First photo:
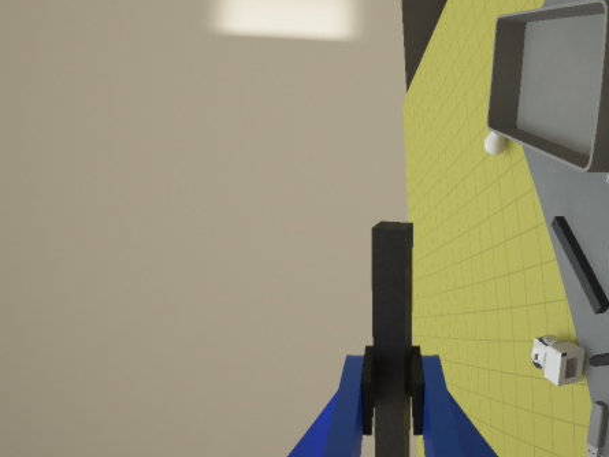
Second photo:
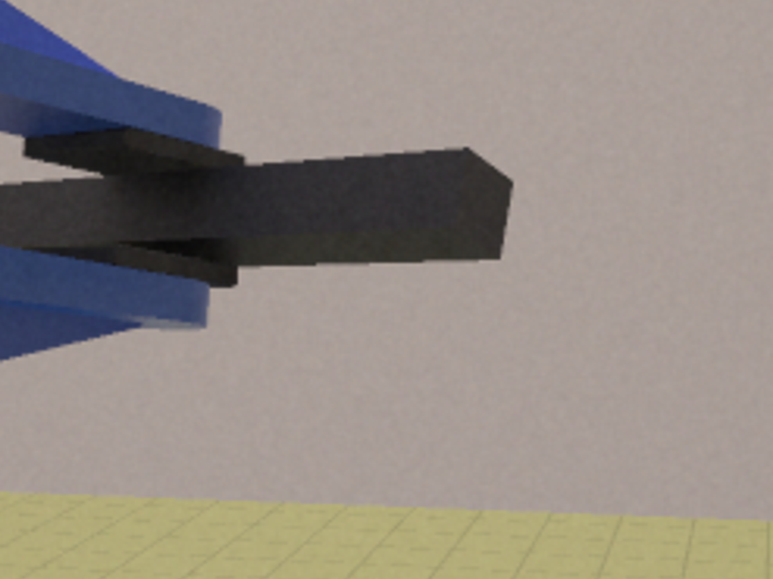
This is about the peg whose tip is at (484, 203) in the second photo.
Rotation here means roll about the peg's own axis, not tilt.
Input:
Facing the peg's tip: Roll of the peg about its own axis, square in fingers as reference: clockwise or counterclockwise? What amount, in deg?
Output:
15 deg clockwise
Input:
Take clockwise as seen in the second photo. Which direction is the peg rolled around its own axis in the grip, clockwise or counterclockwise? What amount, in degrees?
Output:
15 deg clockwise
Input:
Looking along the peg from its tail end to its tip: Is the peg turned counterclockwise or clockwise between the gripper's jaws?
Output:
Counterclockwise
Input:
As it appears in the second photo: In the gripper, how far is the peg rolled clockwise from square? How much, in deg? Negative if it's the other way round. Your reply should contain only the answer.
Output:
15
